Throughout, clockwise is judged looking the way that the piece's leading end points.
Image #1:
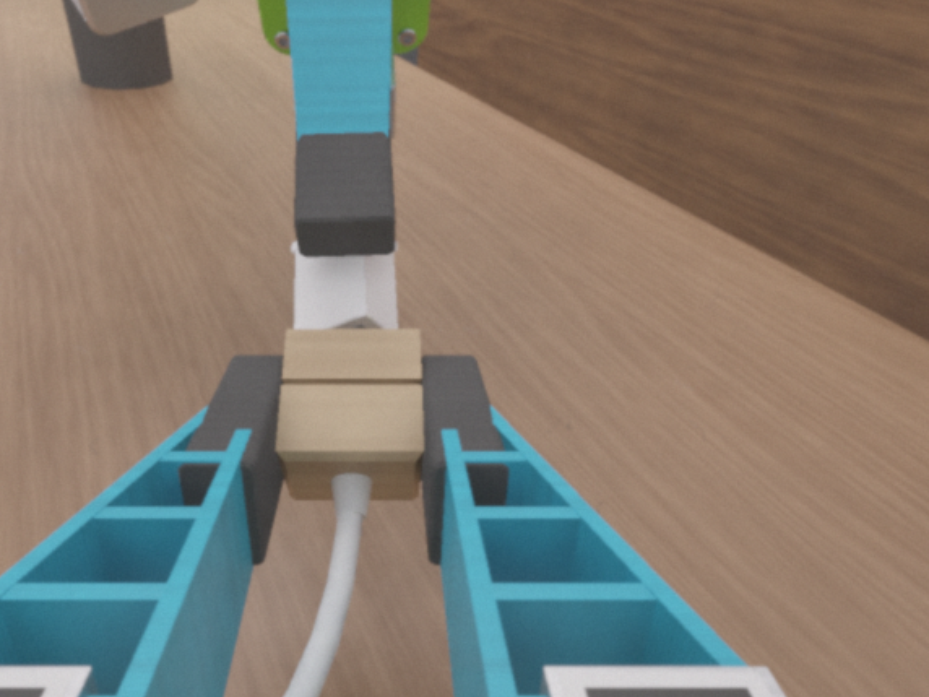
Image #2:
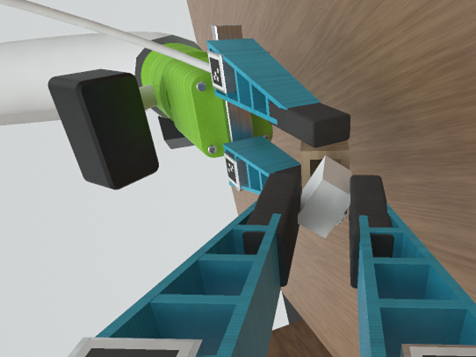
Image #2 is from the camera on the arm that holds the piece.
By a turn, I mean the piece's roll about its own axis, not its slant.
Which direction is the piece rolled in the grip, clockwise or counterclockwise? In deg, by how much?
32 degrees clockwise
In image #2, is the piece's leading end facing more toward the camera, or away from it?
away
